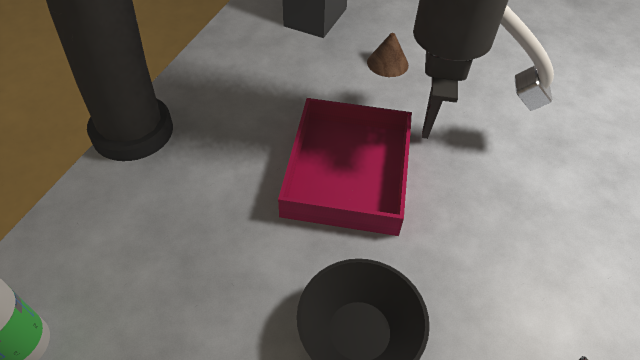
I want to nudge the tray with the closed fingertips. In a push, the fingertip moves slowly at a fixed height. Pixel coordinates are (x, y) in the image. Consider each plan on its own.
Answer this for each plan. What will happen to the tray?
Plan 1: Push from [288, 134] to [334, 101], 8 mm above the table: It slides, and turns clockwise by about 15° (seen from above).
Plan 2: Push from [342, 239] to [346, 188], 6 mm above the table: It slides along with almost no turn.
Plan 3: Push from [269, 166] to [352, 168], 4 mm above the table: It slides along with almost no turn.
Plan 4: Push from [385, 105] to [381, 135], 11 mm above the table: It slides, and turns clockwise by about 5° (seen from above).
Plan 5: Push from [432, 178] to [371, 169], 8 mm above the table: It slides along with almost no turn.
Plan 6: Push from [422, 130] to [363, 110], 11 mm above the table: It slides, and turns counterclockwise by about 25° (seen from above).
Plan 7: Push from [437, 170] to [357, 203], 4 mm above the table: It slides, and turns clockwise by about 25° (seen from above).
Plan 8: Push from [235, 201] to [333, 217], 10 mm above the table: It slides, and turns counterclockwise by about 25° (seen from above).
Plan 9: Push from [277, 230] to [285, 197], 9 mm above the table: It slides, and turns clockwise by about 10° (seen from above).
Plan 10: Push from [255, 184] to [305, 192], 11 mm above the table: It slides, and turns counterclockwise by about 10° (seen from above).
